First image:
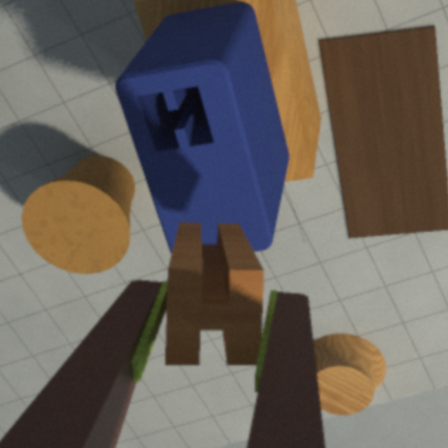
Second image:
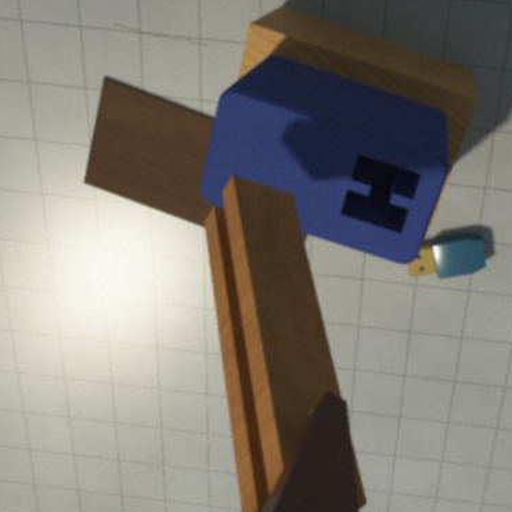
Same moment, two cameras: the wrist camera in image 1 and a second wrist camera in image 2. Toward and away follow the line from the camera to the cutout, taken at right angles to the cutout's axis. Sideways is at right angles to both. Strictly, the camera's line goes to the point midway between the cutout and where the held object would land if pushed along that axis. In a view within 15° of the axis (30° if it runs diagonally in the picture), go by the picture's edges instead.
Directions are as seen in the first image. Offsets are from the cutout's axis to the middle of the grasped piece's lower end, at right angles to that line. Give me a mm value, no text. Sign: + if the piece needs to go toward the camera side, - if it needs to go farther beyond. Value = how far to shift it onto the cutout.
21.6
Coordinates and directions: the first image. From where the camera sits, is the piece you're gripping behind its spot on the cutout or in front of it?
Behind
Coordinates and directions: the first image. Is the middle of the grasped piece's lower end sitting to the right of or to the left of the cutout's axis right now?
Right
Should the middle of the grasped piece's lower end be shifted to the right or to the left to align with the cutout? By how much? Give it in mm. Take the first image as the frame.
22.0 mm left
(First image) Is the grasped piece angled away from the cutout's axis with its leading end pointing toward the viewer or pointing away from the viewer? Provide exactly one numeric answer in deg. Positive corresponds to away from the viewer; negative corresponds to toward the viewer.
+29
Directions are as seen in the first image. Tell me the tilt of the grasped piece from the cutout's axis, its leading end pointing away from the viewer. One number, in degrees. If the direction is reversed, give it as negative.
+29
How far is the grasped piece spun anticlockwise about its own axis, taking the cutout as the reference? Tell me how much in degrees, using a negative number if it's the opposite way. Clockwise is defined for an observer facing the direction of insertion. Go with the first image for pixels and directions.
-14
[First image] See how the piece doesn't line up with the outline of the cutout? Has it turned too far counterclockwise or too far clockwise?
clockwise
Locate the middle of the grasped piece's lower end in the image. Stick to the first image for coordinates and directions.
(208, 252)
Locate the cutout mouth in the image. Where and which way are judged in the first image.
(176, 119)
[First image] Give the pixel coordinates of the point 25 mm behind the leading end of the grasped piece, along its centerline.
(209, 265)
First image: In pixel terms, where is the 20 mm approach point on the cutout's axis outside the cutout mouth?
(159, 151)
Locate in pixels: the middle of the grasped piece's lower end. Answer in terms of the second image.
(248, 208)
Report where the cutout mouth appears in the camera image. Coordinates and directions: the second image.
(380, 194)
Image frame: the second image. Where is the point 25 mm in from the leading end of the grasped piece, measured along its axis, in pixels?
(262, 283)
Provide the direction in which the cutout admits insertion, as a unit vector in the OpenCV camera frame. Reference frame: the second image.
[0.08, -0.46, 0.88]
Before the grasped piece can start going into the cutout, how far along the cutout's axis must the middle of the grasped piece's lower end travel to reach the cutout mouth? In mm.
23.4 mm
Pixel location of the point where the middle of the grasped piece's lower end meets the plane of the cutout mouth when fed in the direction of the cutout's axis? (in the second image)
(267, 179)
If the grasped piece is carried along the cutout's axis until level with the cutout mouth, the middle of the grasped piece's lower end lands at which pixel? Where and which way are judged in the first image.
(222, 207)
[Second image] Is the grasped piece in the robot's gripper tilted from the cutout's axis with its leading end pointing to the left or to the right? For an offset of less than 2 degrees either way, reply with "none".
Left
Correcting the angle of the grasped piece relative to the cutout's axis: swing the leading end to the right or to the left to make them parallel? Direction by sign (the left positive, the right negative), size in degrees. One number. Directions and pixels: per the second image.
-25
